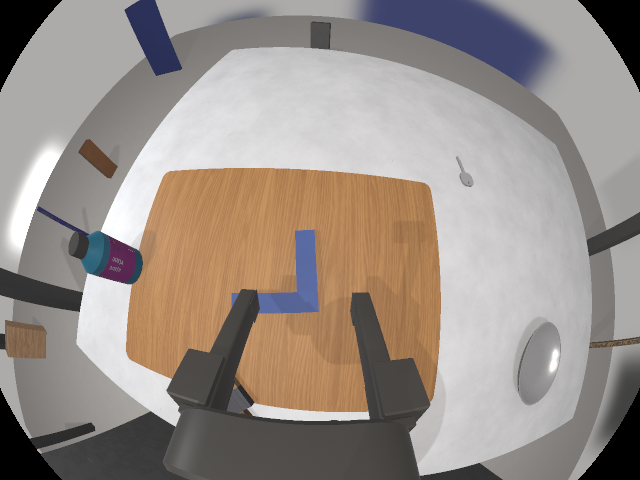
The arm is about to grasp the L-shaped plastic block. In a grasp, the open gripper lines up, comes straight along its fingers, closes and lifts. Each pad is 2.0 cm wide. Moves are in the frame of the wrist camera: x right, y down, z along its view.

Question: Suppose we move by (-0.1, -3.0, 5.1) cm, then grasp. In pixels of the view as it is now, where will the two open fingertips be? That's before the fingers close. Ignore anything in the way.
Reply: (270, 257) and (343, 259)

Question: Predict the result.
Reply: It's held firmly, and lifts cleanly.

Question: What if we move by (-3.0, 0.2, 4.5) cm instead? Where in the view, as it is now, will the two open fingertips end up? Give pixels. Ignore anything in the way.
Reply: (242, 288) and (315, 292)

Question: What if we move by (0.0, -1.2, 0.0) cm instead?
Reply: (257, 285) and (351, 287)

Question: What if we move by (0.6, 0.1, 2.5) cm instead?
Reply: (271, 293) and (353, 295)

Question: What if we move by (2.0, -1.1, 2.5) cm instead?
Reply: (286, 281) and (369, 282)
